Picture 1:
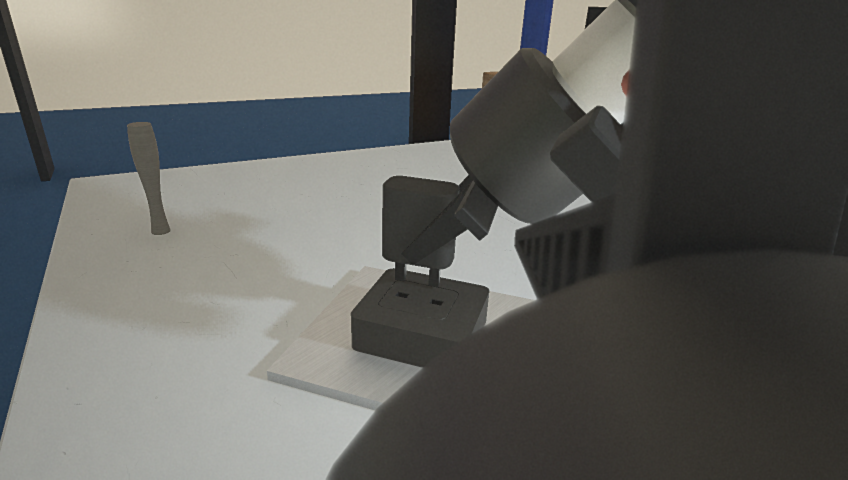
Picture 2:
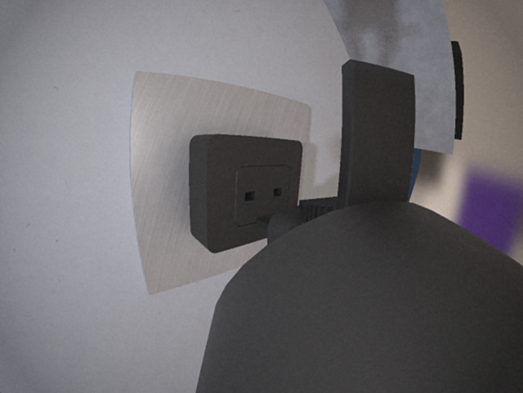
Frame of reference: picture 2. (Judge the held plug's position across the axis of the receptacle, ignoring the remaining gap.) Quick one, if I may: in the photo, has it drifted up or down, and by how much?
Down, 10.7 mm
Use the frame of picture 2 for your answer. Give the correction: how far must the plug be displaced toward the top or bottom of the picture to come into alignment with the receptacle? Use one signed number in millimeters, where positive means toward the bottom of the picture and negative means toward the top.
-10.7 mm
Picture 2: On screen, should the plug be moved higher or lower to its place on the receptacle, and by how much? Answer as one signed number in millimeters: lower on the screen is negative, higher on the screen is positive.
+10.7 mm
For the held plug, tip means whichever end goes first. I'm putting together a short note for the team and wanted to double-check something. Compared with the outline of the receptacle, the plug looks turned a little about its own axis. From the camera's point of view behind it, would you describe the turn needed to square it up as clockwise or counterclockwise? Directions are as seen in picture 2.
Clockwise
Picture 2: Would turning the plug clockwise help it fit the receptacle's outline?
Yes.
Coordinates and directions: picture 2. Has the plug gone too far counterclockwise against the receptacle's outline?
Yes
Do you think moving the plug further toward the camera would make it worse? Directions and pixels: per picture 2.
No
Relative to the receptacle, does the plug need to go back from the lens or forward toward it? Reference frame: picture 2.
Forward toward the lens, 11.5 mm.
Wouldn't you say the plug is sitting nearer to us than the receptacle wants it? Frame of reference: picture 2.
No
